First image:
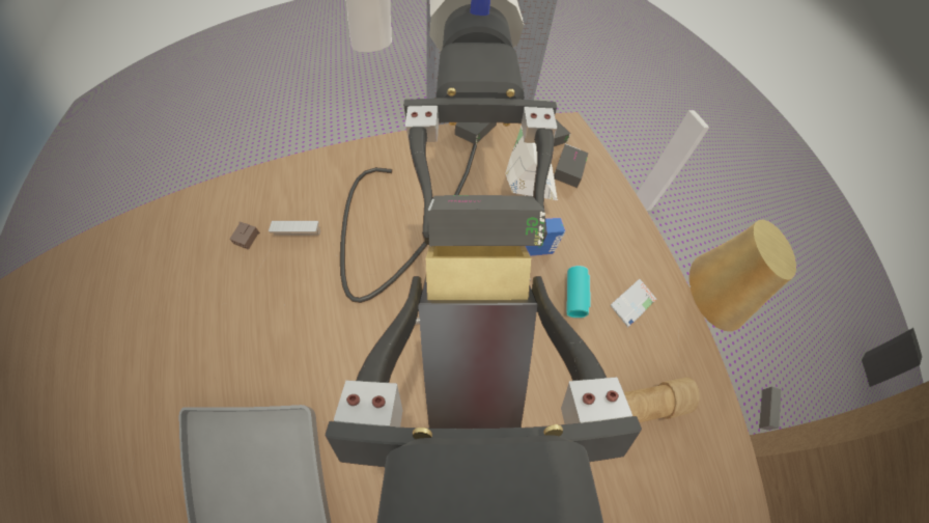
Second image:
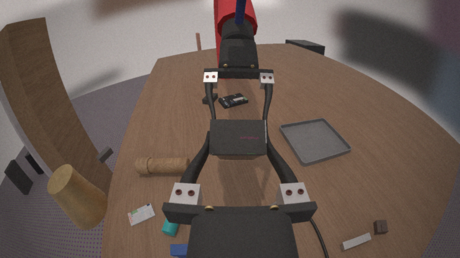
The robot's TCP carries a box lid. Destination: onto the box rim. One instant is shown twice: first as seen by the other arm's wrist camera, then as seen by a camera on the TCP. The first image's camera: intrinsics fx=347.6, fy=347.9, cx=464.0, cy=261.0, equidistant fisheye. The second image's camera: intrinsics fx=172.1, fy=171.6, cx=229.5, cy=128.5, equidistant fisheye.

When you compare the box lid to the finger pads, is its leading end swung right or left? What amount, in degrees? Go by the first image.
0 degrees
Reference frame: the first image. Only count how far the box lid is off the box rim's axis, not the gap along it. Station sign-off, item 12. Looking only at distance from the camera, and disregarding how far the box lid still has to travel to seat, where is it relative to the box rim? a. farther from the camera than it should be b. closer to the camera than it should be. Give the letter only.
a
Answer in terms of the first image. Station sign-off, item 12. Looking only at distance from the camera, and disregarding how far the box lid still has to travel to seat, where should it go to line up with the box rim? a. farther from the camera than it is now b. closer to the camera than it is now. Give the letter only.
b
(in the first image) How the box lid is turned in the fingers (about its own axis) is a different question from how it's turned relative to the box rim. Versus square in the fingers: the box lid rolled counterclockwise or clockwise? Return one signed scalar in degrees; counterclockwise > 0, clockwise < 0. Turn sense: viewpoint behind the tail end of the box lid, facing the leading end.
0
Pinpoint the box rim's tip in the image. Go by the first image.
[477, 247]
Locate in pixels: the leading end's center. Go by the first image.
[484, 235]
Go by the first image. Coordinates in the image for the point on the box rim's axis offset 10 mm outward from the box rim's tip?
[478, 227]
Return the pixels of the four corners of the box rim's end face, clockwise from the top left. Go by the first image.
[431, 238], [521, 239], [531, 258], [425, 258]
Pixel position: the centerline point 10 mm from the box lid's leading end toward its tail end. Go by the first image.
[484, 214]
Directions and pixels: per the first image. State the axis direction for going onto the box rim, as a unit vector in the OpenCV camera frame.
[0.00, 0.93, 0.37]
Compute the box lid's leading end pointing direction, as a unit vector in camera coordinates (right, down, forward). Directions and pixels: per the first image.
[0.00, 0.93, 0.38]
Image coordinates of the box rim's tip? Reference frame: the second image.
[240, 135]
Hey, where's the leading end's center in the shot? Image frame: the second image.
[237, 139]
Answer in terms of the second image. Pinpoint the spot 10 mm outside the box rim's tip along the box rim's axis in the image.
[241, 133]
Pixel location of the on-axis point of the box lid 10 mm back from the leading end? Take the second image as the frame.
[237, 137]
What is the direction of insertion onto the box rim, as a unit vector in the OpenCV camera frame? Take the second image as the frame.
[0.00, 0.24, 0.97]
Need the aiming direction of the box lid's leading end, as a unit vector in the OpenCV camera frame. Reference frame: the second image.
[0.00, 0.24, 0.97]
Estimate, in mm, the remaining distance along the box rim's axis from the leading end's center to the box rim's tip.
4.4 mm
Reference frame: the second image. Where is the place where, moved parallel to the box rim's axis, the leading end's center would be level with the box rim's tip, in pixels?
[237, 140]
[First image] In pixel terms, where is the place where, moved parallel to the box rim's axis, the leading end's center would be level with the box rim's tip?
[484, 244]
